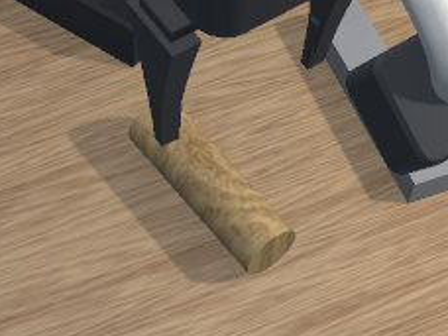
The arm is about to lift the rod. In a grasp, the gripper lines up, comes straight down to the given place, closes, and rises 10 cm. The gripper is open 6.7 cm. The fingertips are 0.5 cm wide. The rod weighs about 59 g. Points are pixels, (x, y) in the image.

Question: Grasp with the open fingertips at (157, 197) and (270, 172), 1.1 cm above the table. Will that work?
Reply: Yes
